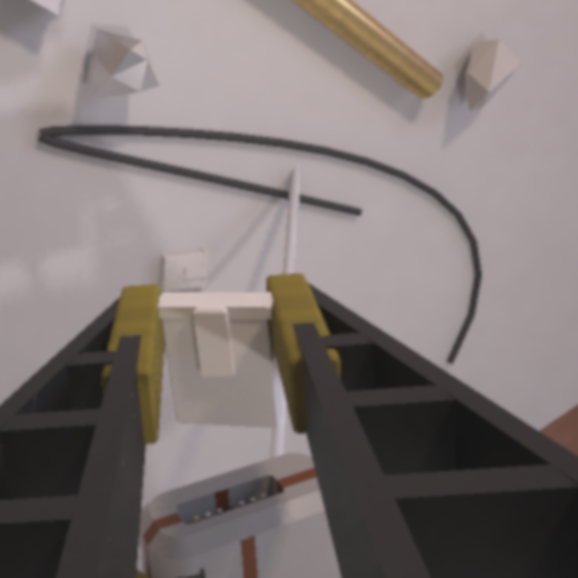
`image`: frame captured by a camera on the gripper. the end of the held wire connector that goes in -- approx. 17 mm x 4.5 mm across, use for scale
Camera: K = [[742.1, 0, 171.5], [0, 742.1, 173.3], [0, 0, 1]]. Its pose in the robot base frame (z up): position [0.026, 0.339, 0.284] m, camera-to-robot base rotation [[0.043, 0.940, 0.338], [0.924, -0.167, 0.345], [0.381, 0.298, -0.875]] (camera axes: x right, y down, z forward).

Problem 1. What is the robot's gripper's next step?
Tilt the held wire connector's back end 2° to the right, pivoting on its leading end. Twist it 37° anticlockwise, as seen from its back end. Shift the held wire connector 1 mm to the left and 4 mm toward the viewer. Then slide it straight in.
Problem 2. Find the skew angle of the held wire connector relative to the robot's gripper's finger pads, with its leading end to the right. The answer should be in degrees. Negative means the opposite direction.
2
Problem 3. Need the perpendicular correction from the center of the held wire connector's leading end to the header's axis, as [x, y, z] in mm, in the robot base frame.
[-0.4, -2.5, 3.5]
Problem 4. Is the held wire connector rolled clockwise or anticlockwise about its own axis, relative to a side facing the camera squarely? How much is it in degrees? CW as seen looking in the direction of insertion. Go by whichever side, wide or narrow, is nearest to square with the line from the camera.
clockwise, 16°
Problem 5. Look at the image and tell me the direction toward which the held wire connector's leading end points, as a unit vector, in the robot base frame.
[0.99, 0.05, 0.11]
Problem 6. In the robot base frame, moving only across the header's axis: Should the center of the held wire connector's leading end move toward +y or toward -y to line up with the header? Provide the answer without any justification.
-y
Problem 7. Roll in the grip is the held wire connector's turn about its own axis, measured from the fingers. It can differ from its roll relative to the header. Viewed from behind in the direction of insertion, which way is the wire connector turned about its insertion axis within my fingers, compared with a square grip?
Clockwise
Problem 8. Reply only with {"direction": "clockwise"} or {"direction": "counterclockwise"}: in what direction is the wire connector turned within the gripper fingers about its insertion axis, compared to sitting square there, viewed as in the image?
{"direction": "clockwise"}
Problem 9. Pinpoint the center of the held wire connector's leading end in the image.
(229, 418)
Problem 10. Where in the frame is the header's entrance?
(230, 498)
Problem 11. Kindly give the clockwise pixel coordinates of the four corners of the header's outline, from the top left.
(173, 505), (271, 473), (286, 491), (185, 525)
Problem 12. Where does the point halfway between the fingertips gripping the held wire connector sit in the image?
(214, 309)
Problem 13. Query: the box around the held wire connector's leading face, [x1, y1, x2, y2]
[175, 408, 282, 429]
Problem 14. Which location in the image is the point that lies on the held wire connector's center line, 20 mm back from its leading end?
(215, 307)
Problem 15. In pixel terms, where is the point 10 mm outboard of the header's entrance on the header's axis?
(225, 443)
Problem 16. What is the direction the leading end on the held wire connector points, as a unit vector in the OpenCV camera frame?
[0.13, 0.96, 0.25]
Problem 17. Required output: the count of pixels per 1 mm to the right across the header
6.2
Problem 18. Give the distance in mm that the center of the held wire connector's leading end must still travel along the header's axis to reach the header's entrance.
12 mm
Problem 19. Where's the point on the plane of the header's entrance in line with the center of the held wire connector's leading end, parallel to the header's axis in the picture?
(234, 481)
